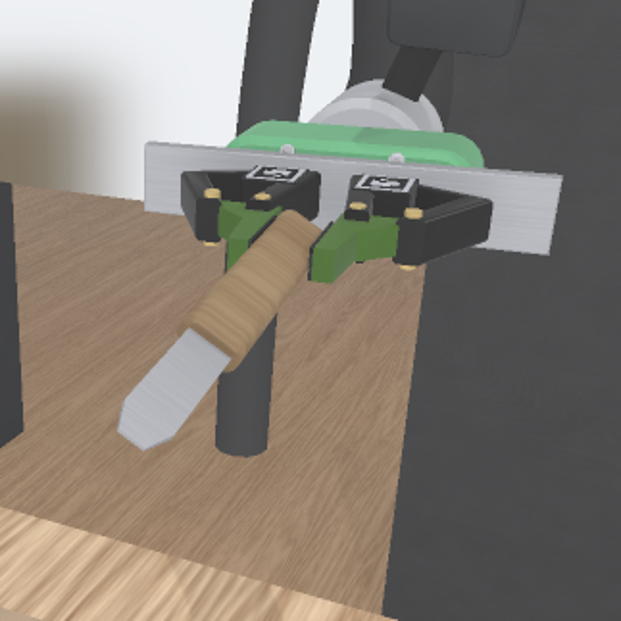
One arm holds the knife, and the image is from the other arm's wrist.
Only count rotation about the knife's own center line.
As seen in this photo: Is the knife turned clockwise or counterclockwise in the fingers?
clockwise

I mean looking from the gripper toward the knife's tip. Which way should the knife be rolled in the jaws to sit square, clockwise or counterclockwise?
clockwise
